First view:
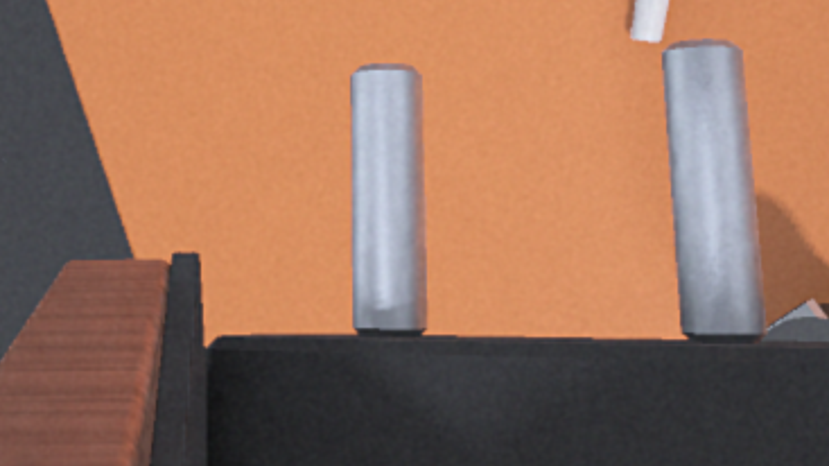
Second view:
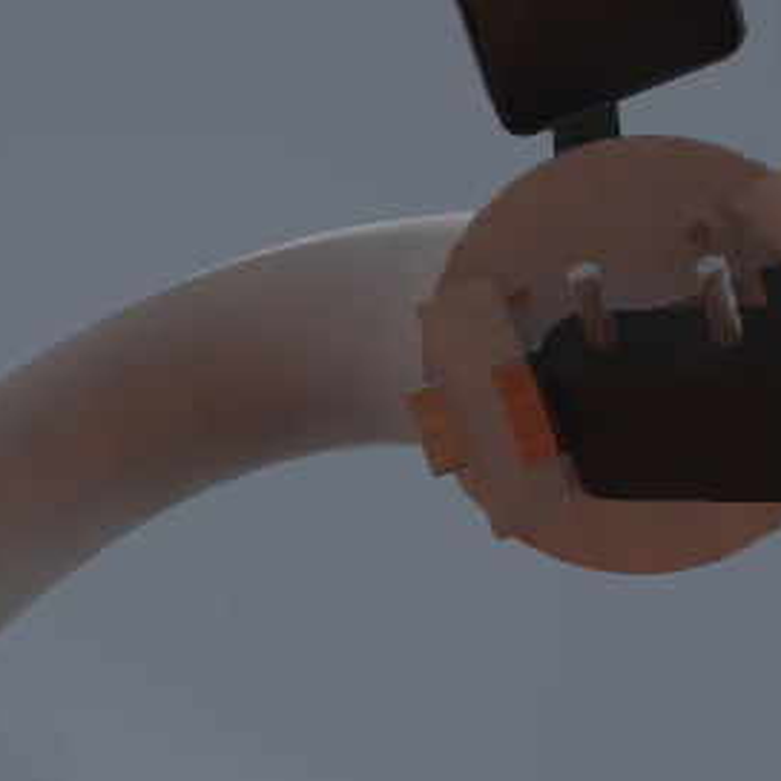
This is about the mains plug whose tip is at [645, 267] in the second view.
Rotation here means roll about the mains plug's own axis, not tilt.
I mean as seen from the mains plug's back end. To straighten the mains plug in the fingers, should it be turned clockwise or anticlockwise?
clockwise
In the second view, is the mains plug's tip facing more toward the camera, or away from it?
toward
